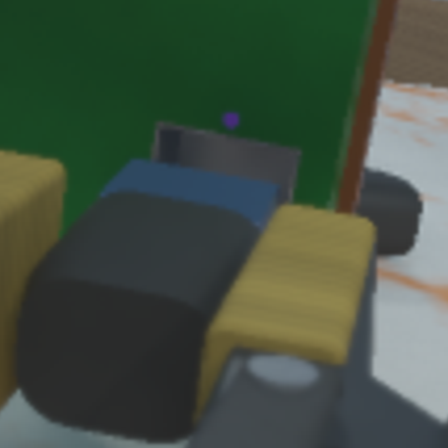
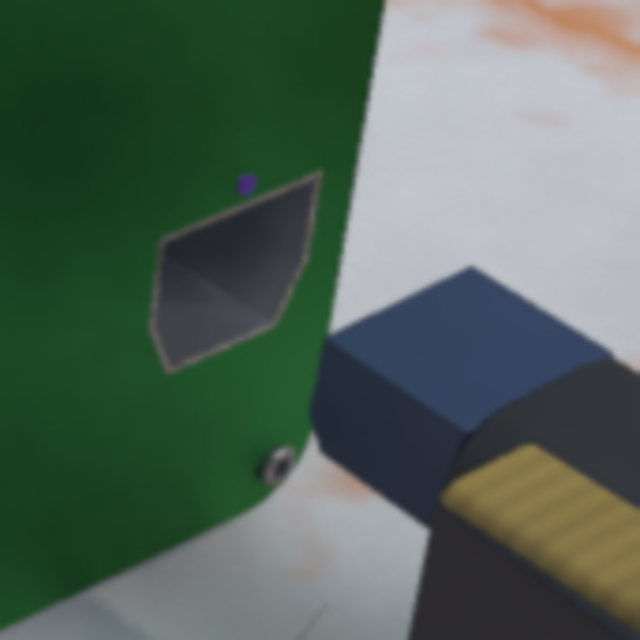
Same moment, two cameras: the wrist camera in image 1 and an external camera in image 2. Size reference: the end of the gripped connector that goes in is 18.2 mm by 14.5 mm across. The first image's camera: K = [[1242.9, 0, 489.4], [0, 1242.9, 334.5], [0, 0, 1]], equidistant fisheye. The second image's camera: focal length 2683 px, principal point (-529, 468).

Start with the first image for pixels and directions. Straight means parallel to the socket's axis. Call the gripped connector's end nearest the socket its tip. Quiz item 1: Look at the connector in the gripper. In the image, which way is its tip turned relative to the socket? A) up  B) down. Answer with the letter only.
A

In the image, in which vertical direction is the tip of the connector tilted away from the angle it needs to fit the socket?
Up

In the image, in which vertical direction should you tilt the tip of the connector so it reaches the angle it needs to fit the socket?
Down

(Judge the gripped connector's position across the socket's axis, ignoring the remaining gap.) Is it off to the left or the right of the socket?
right
